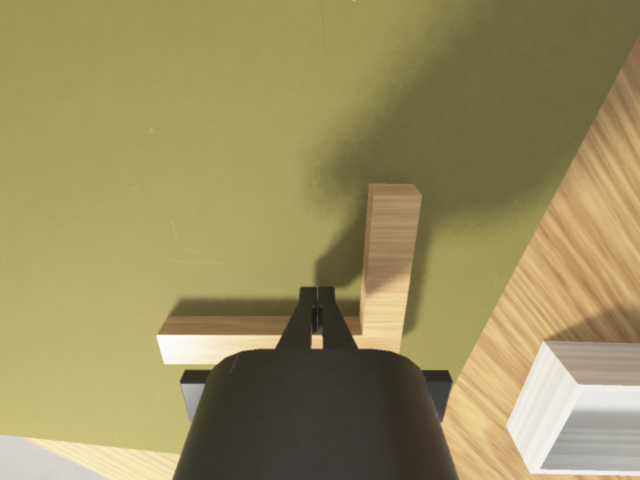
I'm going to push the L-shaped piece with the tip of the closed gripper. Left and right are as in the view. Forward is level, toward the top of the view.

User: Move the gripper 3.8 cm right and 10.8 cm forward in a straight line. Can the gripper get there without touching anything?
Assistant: No.
